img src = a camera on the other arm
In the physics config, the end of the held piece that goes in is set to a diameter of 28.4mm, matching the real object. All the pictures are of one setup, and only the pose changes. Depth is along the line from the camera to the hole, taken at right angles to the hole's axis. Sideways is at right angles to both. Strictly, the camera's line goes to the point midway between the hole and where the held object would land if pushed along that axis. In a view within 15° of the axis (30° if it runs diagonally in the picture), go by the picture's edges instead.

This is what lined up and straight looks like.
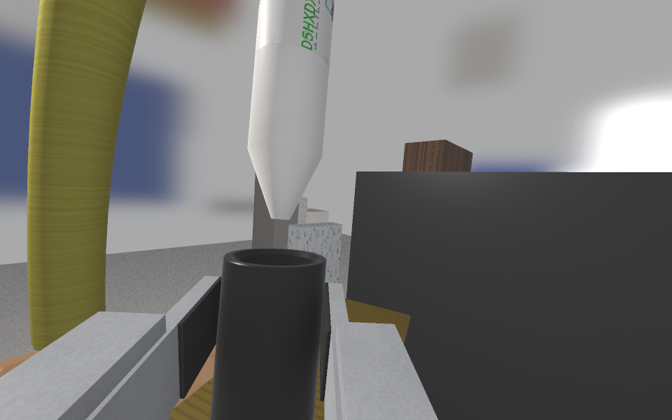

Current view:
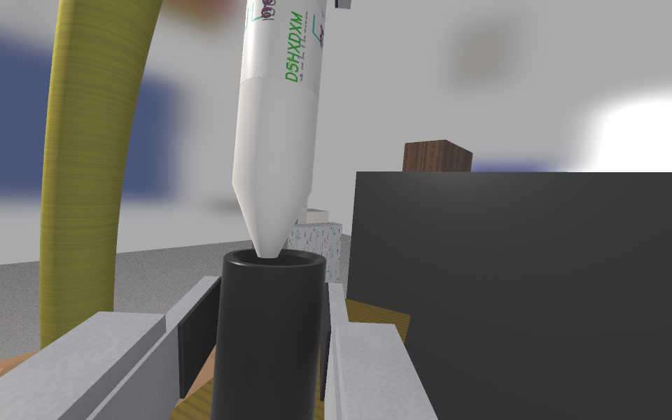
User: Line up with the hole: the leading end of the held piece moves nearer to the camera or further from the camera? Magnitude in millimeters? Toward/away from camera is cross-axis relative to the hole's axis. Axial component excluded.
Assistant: 4 mm further
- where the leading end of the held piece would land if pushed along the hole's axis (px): (267, 257)
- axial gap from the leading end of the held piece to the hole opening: 0 mm

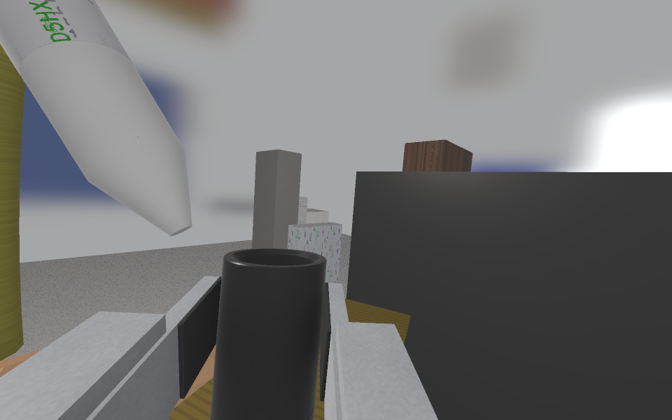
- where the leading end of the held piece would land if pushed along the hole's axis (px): (179, 254)
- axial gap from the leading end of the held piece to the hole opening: 8 mm

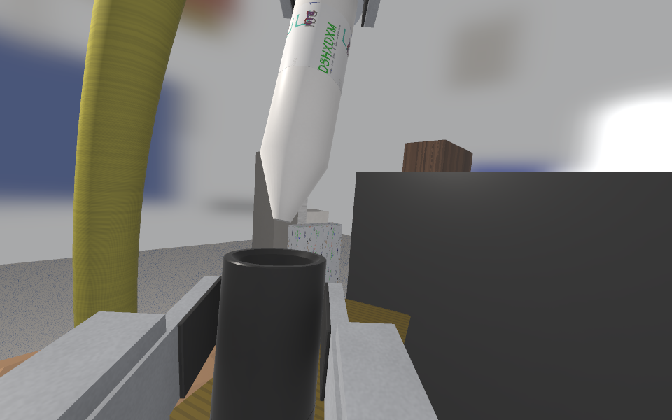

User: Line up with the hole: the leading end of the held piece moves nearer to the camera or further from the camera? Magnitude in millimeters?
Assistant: 3 mm nearer
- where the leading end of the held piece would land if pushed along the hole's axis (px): (279, 254)
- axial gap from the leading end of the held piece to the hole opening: 14 mm

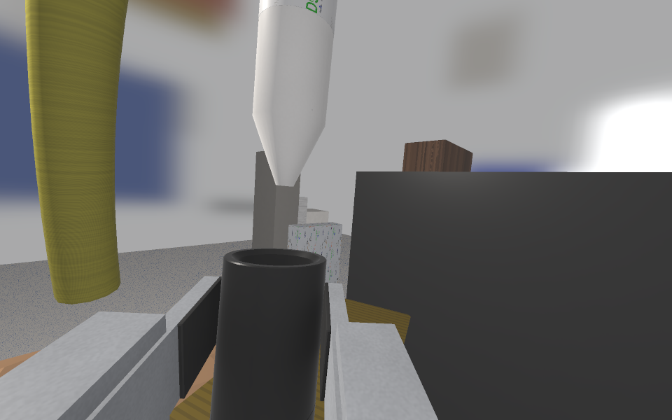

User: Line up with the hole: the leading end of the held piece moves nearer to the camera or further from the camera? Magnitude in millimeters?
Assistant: 5 mm nearer
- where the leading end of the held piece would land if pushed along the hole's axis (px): (279, 253)
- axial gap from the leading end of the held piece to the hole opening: 28 mm

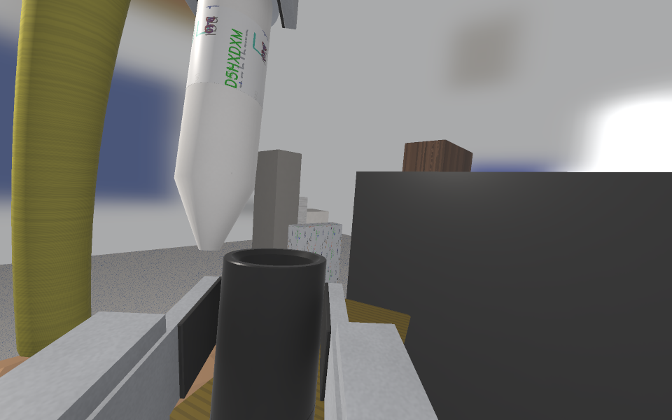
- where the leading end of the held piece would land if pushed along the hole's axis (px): (209, 251)
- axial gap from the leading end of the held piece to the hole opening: 0 mm
